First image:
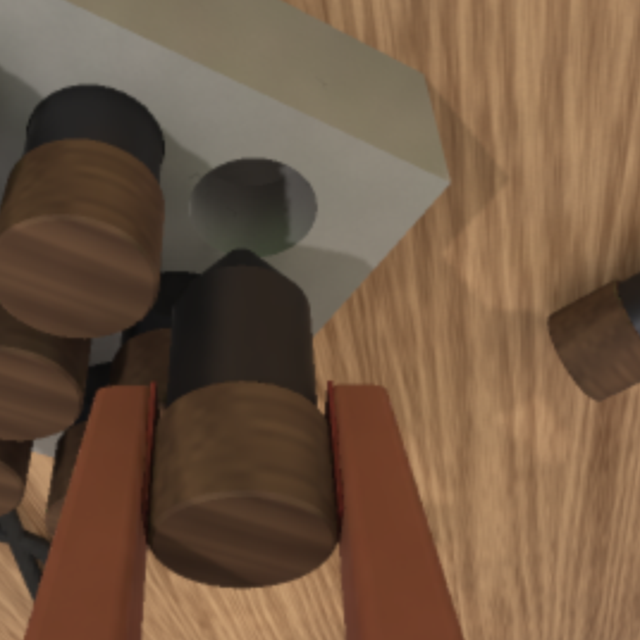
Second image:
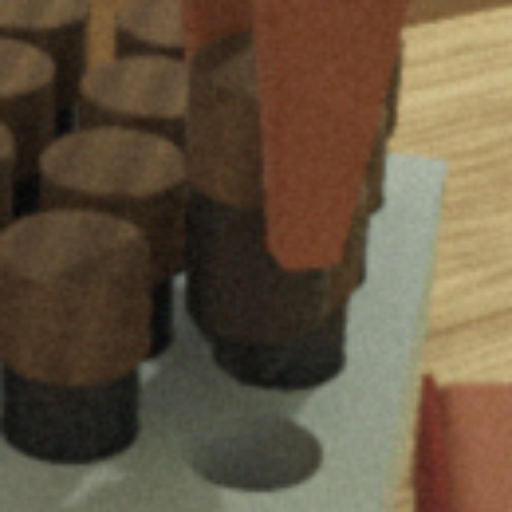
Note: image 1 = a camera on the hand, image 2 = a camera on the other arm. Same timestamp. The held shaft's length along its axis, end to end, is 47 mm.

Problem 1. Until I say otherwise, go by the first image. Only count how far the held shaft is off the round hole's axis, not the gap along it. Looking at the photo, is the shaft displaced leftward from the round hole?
Yes
